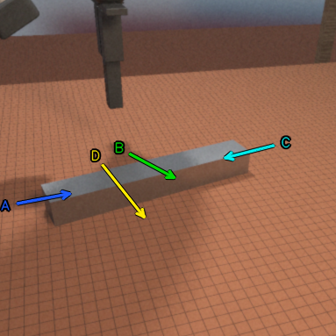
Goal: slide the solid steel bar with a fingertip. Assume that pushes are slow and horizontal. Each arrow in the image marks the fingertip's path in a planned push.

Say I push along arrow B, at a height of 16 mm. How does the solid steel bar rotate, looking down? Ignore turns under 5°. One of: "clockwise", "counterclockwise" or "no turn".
clockwise
